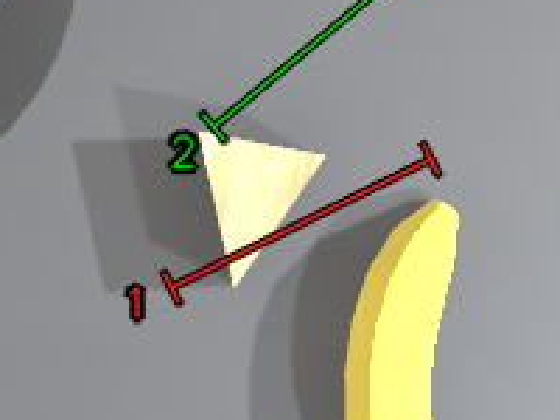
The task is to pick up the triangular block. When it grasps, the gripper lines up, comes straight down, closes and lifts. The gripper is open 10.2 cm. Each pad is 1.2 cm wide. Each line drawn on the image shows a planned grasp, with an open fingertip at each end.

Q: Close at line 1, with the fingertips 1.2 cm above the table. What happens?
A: It's held firmly, and lifts cleanly.
